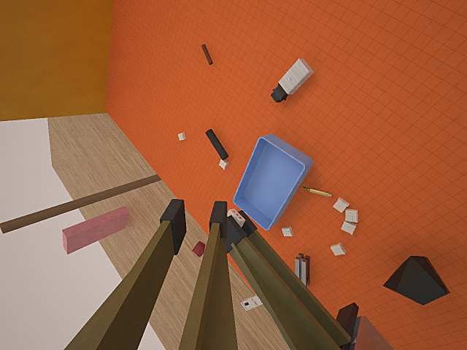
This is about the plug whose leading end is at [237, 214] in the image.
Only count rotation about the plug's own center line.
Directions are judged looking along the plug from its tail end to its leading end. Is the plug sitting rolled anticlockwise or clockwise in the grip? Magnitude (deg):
Anticlockwise, 8.4°
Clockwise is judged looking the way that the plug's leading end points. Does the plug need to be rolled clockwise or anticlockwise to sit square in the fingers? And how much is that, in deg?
Clockwise, 8.4°
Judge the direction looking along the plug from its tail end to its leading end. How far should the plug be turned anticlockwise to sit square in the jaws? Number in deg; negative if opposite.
-8.4
